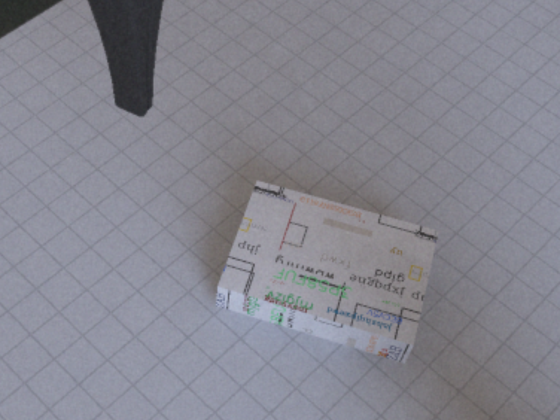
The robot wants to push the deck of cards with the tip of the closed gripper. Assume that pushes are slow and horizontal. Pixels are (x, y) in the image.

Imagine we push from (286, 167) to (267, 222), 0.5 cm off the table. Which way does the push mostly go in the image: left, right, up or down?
down

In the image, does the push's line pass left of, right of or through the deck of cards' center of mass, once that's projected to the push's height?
Left of it

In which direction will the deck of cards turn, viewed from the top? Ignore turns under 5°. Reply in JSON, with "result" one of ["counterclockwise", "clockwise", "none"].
{"result": "counterclockwise"}
